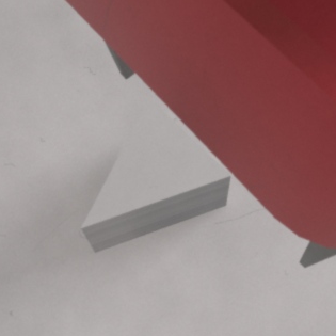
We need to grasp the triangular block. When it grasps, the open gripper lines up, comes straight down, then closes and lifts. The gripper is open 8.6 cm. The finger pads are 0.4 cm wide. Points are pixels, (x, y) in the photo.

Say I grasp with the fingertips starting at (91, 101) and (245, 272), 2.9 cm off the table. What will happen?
It's held firmly, and lifts cleanly.
